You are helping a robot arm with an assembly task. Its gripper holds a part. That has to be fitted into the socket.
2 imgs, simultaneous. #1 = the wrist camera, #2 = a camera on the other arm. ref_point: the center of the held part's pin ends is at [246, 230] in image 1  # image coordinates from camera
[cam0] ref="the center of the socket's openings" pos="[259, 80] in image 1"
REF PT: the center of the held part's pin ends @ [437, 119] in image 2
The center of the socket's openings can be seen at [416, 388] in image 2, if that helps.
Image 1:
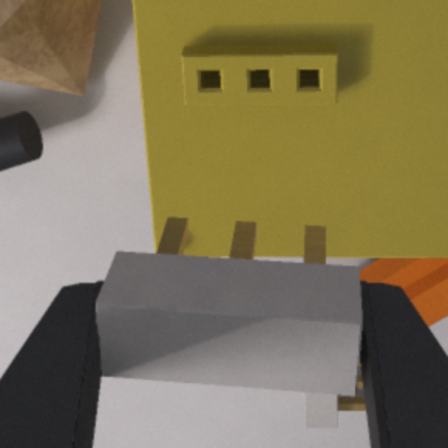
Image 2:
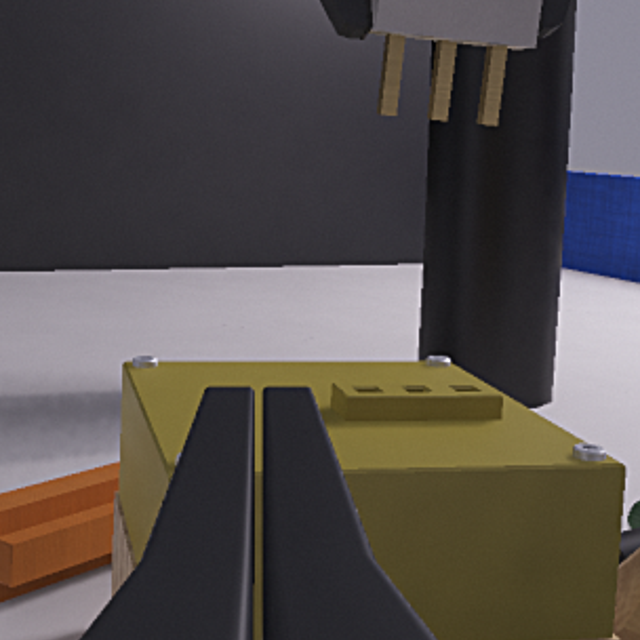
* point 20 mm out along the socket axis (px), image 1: [257, 118]
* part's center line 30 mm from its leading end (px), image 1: [227, 345]
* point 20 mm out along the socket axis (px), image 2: [421, 304]
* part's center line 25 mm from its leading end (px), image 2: [450, 8]
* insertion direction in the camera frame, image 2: [-0.04, 0.99, 0.11]
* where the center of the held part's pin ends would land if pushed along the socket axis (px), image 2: [420, 389]
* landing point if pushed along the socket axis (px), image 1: [256, 78]
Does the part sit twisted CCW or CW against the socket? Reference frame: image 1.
It sits twisted 2° CW.
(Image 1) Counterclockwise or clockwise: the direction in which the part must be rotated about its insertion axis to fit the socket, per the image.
counterclockwise
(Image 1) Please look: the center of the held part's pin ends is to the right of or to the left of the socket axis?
left
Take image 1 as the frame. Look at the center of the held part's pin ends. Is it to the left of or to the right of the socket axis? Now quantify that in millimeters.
left, 0.9 mm
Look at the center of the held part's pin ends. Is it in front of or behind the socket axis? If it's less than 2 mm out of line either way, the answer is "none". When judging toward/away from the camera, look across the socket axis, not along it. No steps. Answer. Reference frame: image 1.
none
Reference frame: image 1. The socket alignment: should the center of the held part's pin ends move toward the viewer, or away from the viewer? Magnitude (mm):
away, 0.4 mm
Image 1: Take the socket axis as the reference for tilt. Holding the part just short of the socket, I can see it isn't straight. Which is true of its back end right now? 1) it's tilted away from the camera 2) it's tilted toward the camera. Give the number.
2
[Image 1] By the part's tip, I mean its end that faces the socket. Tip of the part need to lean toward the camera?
Yes
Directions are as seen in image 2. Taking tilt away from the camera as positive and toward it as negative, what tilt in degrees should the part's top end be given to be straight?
+2°
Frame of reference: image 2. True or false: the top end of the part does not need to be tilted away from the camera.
False
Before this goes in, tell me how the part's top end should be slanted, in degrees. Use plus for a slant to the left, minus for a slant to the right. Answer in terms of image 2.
+4°
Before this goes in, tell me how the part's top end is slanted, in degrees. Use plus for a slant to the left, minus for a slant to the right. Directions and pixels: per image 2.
-4°
